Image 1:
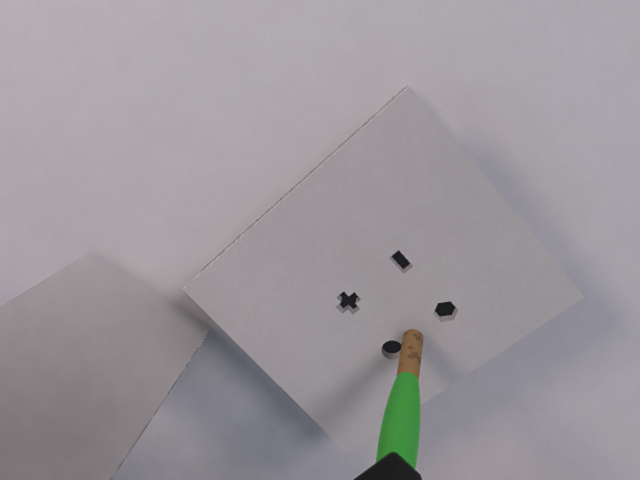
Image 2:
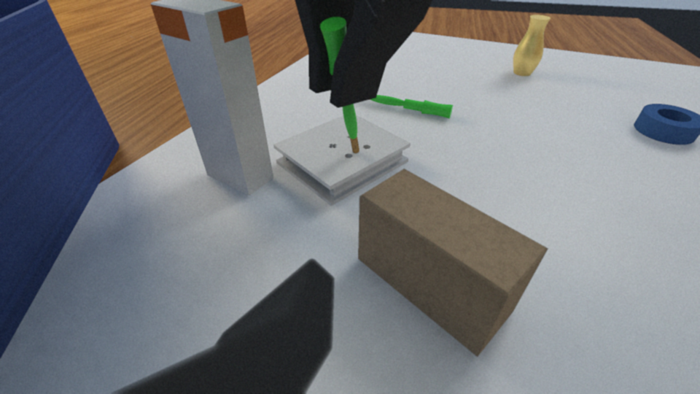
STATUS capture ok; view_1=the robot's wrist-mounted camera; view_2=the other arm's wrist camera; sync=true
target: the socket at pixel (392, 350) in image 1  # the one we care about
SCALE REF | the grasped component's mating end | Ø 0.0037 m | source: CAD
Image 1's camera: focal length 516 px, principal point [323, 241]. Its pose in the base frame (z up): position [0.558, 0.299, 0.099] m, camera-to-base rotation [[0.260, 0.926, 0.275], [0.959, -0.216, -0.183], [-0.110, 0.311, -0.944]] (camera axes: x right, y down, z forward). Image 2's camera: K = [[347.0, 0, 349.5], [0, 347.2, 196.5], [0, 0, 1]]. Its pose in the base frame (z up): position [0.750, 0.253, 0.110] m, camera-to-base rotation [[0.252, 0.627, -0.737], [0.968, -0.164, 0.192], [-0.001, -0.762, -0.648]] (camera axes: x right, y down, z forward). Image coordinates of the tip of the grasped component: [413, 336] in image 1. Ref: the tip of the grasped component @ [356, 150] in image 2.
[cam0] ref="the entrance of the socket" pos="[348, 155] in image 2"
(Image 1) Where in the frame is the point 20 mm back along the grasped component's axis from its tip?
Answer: [400, 425]

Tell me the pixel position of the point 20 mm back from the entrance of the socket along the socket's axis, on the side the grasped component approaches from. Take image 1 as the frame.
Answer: [394, 416]

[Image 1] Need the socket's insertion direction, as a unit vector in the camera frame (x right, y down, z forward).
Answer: [0.11, -0.31, 0.94]

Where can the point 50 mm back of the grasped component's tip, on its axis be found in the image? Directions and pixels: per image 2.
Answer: [340, 65]

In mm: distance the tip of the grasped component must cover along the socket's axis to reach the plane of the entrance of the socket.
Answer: 0.7 mm

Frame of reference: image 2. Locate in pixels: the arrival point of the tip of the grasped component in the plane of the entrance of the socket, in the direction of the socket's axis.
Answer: [356, 152]

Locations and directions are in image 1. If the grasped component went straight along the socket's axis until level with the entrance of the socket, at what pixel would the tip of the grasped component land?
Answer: [413, 334]

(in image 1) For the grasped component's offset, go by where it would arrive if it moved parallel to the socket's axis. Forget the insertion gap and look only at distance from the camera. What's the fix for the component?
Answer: Move it away from the camera.

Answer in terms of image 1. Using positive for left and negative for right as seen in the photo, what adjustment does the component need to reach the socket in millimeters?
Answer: +4.1 mm

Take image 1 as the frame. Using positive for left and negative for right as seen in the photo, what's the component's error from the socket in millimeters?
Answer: -4.1 mm

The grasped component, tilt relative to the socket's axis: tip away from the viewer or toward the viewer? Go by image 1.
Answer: Toward

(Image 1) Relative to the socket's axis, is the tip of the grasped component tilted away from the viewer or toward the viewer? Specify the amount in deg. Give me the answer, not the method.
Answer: Toward, 14°

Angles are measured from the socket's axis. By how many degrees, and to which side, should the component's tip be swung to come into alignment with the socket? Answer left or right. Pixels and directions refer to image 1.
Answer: 9 degrees, left

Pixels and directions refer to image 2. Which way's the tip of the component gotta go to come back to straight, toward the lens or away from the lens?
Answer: Toward

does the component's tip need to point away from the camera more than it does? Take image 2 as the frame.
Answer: no
